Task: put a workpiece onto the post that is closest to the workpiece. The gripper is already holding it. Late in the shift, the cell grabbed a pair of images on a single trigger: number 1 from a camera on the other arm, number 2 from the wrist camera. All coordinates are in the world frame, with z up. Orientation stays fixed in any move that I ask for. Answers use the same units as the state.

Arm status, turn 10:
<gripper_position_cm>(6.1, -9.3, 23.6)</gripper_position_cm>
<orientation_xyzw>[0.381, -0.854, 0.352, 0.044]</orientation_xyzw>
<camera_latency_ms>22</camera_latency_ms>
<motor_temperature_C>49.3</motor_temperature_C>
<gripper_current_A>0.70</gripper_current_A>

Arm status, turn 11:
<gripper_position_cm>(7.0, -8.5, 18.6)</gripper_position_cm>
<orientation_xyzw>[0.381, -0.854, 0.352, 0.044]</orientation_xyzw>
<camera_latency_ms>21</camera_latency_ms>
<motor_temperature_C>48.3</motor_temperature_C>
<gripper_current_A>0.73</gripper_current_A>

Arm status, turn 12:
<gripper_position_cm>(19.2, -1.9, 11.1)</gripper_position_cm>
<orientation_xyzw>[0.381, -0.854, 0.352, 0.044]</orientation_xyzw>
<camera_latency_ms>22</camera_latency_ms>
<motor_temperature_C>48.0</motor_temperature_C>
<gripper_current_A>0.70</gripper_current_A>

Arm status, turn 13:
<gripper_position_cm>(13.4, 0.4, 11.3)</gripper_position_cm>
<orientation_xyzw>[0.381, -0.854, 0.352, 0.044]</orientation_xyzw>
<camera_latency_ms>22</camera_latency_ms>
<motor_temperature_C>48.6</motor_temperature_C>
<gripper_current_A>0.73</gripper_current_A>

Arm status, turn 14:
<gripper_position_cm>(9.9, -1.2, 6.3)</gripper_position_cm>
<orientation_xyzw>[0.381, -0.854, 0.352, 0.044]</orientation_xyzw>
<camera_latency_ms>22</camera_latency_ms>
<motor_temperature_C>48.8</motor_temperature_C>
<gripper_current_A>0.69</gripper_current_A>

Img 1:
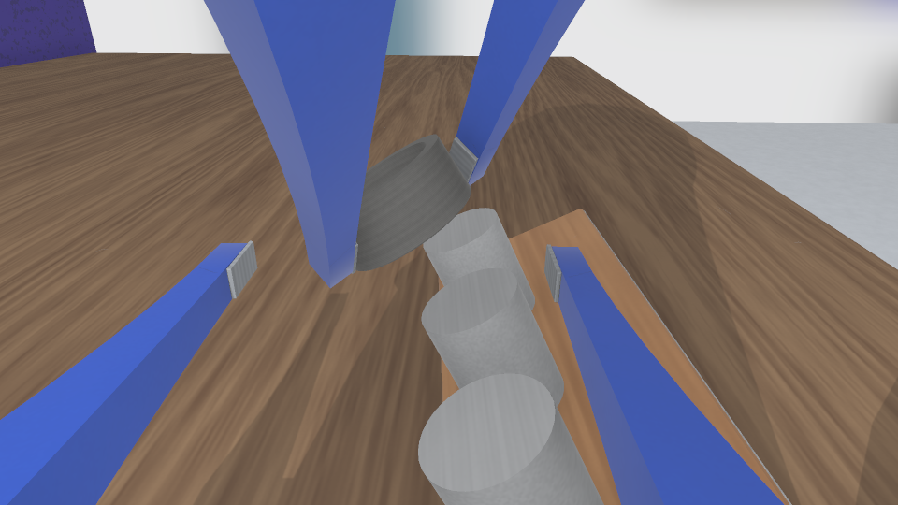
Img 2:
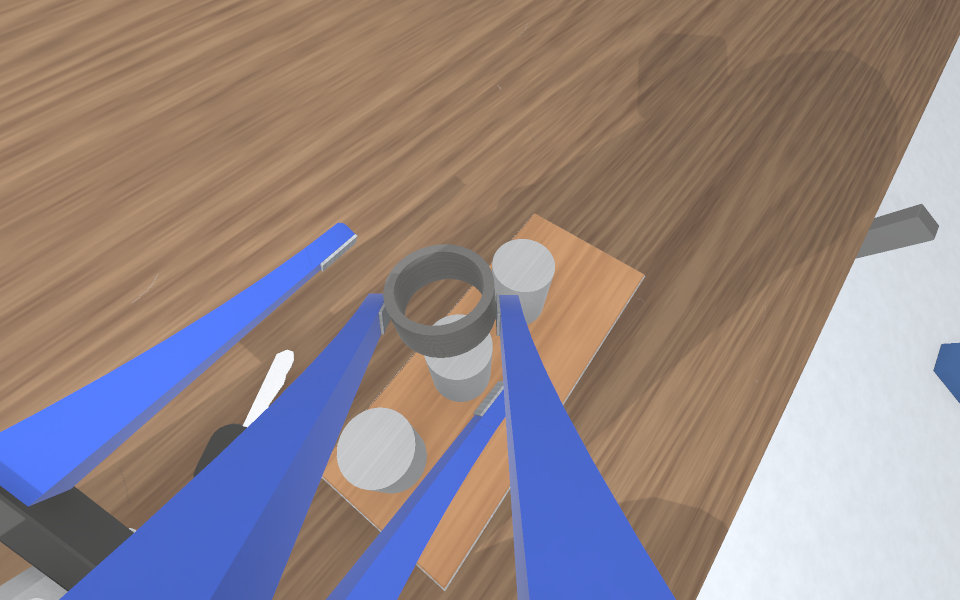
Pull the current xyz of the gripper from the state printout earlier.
(9.9, -1.2, 6.3)
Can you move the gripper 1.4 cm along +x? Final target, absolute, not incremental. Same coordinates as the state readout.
(11.3, -1.2, 6.3)
